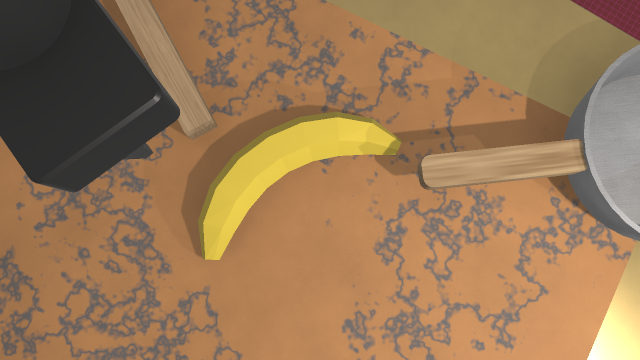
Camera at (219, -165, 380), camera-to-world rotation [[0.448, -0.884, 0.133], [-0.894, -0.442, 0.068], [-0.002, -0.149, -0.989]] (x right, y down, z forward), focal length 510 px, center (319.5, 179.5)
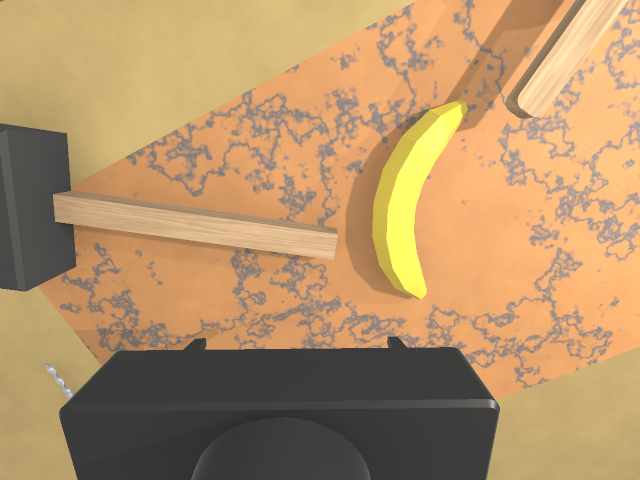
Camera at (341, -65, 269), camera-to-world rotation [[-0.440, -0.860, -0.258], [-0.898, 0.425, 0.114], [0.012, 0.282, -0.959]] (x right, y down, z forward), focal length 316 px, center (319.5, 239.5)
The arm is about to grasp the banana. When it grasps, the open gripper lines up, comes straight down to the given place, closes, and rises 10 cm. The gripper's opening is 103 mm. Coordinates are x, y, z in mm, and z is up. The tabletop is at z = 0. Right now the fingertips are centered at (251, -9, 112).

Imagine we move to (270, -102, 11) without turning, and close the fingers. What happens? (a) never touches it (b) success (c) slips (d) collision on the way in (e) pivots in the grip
b

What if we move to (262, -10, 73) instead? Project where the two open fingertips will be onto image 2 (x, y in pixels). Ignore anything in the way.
(217, 293) and (369, 291)

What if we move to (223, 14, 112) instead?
(198, 391) and (370, 389)

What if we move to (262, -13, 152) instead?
(170, 371) and (405, 368)

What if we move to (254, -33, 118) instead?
(238, 325) and (429, 323)
